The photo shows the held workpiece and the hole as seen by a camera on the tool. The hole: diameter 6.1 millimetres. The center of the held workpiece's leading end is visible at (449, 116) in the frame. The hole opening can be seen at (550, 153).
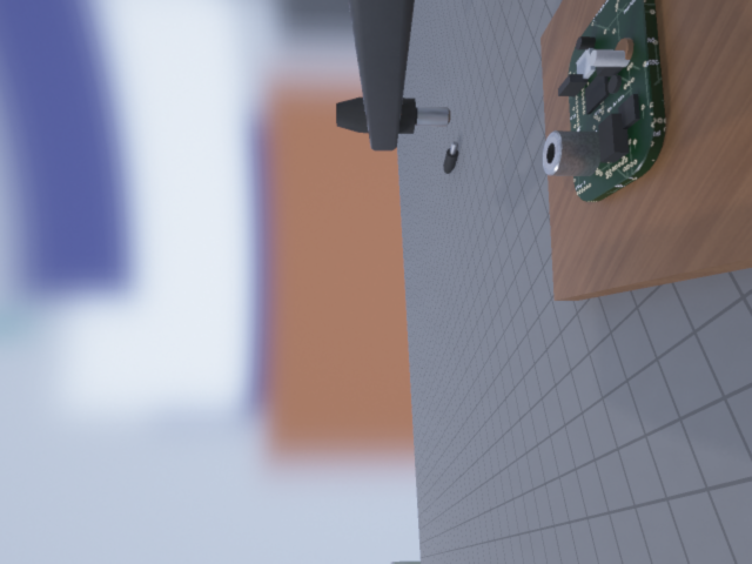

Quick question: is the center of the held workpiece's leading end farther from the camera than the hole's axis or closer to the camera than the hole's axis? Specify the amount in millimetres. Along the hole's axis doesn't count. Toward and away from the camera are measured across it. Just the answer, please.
farther, 10 mm

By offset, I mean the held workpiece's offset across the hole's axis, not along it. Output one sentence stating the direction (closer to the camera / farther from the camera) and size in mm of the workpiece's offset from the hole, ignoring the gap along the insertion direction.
The workpiece is 10 mm farther from the camera.

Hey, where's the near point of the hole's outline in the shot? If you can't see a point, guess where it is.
(555, 153)

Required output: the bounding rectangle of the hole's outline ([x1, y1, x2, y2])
[546, 142, 555, 164]

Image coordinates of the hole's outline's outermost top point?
(552, 142)

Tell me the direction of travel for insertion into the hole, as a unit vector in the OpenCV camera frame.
[1.00, 0.01, 0.03]

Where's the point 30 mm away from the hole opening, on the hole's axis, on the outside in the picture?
(450, 151)

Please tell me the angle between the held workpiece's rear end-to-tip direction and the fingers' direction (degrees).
87°

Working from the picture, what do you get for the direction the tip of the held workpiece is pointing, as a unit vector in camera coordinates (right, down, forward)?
[1.00, 0.01, 0.03]

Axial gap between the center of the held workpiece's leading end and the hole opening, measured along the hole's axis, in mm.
29 mm

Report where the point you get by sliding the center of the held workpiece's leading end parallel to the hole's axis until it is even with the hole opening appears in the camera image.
(542, 118)

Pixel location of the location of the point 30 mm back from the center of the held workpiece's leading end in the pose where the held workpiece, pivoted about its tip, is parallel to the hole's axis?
(351, 115)
